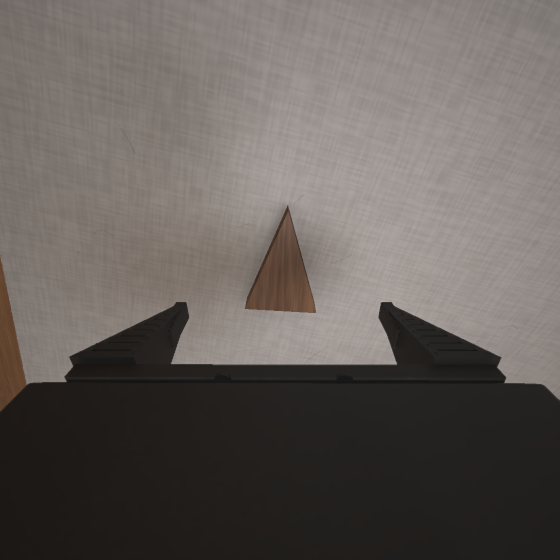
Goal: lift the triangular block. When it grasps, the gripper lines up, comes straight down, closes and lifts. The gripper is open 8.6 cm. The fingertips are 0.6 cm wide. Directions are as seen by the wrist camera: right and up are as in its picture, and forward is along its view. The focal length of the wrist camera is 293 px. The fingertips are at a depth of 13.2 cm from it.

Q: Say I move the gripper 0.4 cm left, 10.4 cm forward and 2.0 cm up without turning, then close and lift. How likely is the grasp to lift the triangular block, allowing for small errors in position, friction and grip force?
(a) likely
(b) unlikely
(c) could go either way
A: a

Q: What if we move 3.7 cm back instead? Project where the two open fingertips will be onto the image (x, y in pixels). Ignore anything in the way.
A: (153, 321) and (417, 321)

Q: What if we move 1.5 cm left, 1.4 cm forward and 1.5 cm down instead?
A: (167, 336) and (340, 336)
